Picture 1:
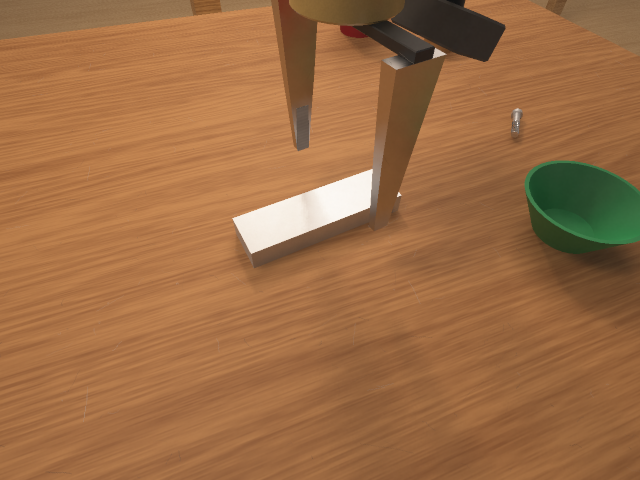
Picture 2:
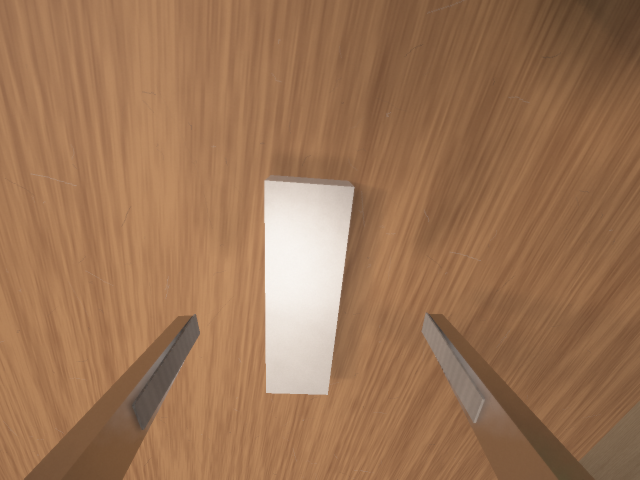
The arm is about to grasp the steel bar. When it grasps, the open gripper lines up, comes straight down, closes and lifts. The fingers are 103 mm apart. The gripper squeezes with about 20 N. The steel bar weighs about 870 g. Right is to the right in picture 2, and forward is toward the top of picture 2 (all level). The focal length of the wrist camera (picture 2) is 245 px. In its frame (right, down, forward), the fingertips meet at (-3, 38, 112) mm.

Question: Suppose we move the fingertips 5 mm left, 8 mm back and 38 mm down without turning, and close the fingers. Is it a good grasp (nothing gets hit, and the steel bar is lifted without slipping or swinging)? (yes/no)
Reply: yes

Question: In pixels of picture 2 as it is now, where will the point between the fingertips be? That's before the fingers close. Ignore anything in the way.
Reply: (305, 290)

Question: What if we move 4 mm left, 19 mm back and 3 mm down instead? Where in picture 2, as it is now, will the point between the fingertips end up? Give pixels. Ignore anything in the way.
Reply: (303, 350)

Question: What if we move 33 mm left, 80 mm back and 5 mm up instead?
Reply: (254, 445)
